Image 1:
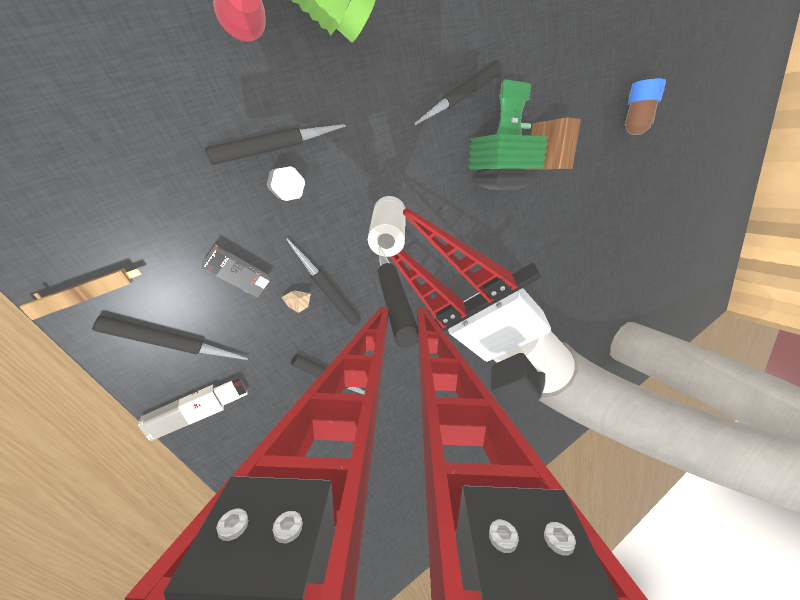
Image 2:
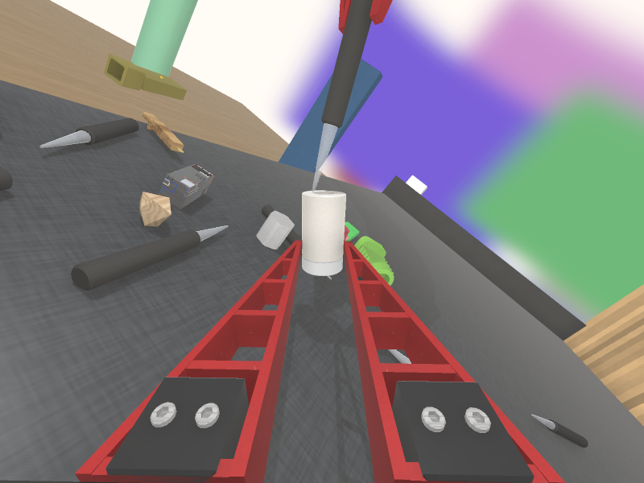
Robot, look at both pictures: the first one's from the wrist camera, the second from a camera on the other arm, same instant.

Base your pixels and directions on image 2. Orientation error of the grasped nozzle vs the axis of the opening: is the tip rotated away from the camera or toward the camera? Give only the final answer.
Away
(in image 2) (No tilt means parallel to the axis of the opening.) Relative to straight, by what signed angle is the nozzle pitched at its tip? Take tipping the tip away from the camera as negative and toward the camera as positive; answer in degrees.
-2.0°
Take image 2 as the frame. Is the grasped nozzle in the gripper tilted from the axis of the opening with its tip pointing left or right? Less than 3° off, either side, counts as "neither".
Left
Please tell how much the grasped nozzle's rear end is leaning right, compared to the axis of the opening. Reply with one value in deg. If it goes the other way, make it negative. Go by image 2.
14.4
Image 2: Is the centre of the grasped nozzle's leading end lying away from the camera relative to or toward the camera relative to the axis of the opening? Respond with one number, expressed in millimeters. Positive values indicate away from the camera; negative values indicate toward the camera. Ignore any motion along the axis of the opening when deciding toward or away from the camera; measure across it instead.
-0.1
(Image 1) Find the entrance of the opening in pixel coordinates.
(386, 241)
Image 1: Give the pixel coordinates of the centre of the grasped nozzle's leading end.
(379, 247)
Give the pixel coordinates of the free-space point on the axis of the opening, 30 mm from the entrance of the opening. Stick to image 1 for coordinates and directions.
(382, 268)
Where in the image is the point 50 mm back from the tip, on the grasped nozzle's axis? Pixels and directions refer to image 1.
(391, 285)
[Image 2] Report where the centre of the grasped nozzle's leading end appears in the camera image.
(312, 192)
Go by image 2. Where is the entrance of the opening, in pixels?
(324, 193)
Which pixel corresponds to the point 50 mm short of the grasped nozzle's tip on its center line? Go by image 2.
(340, 88)
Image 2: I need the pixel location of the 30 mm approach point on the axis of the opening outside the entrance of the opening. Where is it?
(325, 131)
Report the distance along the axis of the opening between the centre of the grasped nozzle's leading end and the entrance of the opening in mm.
0.3 mm
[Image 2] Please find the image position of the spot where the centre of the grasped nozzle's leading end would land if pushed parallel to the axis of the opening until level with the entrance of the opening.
(312, 192)
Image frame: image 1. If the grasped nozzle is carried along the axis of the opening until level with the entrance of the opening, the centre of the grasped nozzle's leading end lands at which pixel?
(379, 246)
